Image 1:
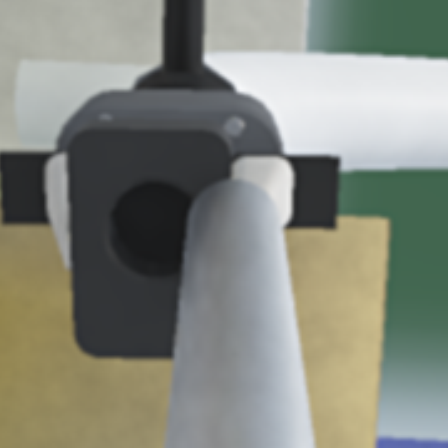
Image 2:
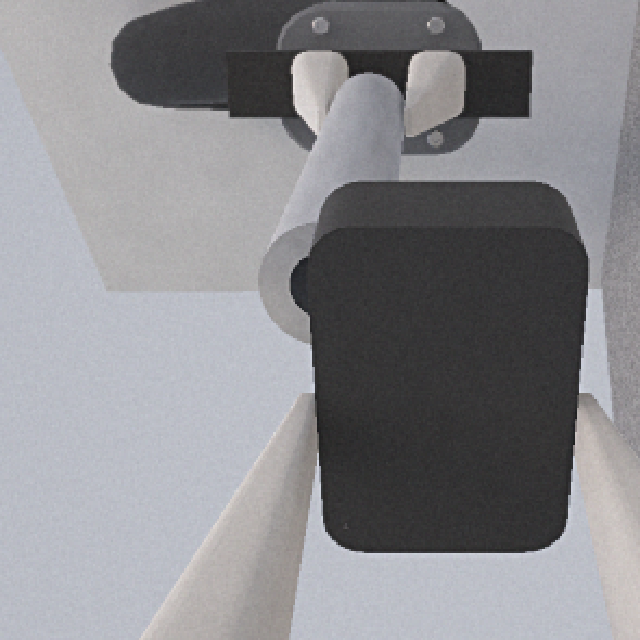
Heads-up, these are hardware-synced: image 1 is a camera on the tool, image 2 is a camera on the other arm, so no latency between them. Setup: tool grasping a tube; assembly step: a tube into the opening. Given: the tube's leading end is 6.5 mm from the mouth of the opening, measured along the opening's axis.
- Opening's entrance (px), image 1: (155, 231)
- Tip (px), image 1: (234, 226)
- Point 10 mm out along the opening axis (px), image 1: (152, 242)
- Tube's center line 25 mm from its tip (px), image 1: (235, 265)
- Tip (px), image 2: (323, 286)
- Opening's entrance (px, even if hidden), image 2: (436, 322)
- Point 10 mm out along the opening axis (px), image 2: (436, 292)
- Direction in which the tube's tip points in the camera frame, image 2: [0.00, 0.47, -0.89]
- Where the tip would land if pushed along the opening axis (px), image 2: (319, 305)
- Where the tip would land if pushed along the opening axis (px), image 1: (234, 219)
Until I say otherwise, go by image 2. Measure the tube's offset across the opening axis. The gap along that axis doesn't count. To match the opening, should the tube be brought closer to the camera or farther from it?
Farther
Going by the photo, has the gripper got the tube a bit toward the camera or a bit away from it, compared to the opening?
A bit toward the camera, 1 mm.
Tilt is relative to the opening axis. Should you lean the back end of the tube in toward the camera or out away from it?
toward
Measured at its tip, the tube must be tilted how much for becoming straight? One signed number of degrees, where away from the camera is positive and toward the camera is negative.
+4°
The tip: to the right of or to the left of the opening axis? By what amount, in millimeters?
16 mm left
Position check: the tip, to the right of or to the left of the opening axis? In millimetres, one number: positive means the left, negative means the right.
+16
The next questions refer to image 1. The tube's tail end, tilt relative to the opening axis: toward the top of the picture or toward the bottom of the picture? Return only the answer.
Down
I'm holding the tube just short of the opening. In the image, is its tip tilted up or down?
Up
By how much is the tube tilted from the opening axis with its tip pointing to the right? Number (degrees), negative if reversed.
0
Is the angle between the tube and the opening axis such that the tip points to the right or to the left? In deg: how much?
0 degrees
